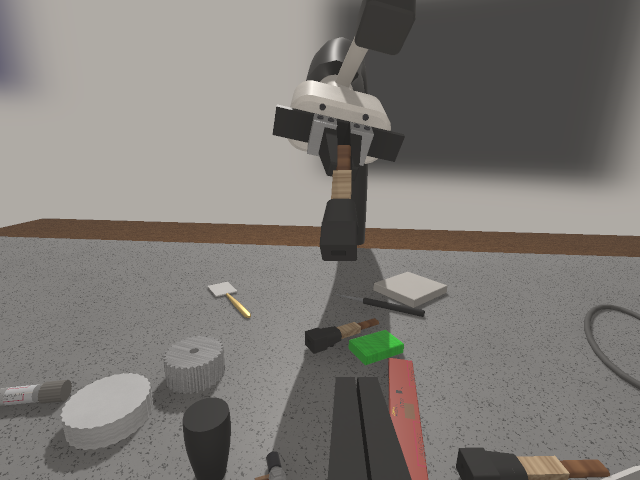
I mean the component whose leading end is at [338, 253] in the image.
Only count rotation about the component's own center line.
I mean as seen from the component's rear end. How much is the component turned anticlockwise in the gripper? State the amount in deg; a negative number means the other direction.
-19
